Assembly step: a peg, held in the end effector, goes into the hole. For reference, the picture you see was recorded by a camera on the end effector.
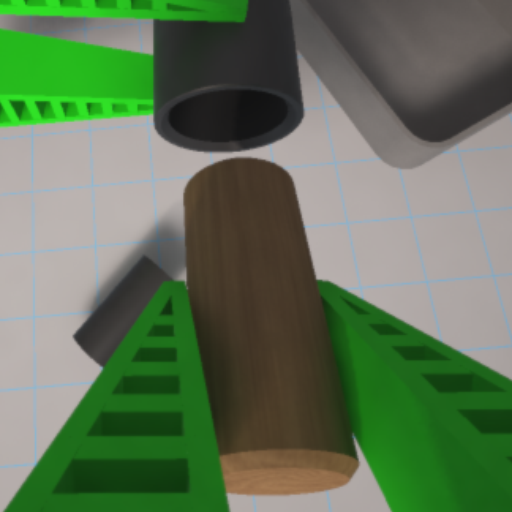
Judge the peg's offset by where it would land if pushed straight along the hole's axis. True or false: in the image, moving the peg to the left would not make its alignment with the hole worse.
True

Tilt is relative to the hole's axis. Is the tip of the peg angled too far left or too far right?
Too far left

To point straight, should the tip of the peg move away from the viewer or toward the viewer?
toward

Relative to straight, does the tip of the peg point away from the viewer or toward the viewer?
away

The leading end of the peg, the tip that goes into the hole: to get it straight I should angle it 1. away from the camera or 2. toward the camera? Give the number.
2

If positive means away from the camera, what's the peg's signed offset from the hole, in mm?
-5.5 mm
